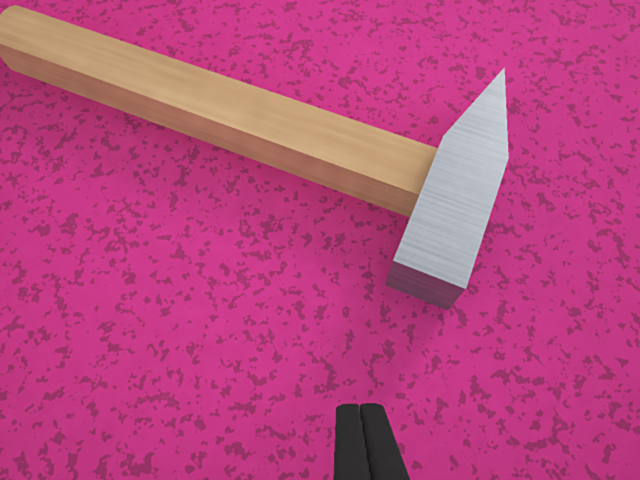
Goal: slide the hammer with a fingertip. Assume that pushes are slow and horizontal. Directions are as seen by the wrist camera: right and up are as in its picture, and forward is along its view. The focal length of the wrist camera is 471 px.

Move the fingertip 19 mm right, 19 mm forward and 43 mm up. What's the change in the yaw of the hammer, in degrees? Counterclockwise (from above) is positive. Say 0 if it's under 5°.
0

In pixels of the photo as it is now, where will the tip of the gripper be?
(412, 257)

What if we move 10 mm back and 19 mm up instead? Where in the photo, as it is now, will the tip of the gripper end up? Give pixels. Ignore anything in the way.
(362, 349)

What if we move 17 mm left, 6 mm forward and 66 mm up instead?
(301, 181)

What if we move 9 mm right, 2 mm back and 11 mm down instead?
(392, 450)
